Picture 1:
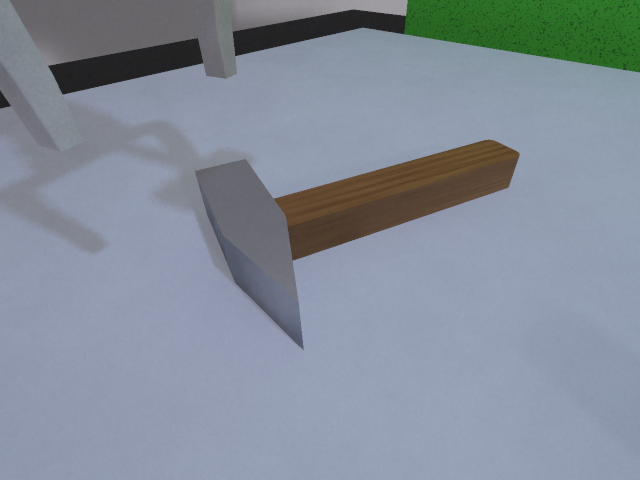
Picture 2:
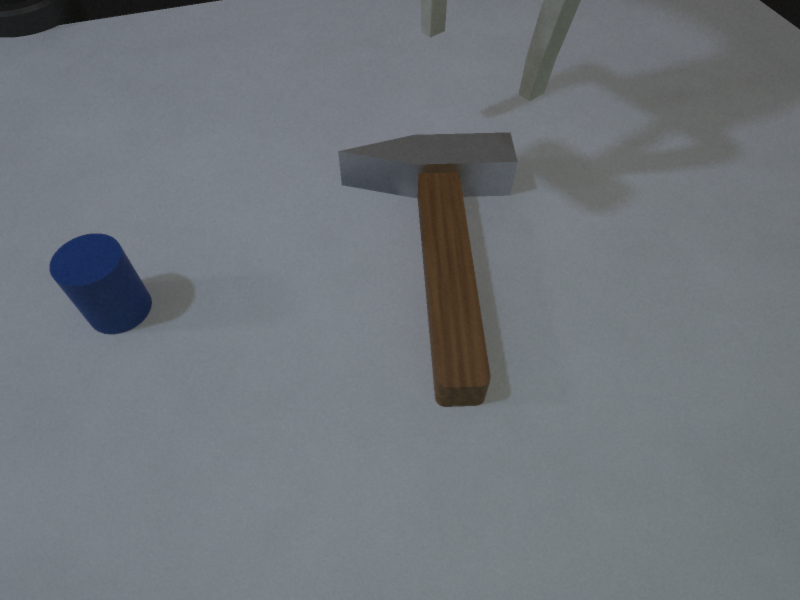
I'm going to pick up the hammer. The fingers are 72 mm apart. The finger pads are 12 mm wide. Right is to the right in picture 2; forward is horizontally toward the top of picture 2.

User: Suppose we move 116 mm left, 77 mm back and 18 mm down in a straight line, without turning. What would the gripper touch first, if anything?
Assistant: Nothing
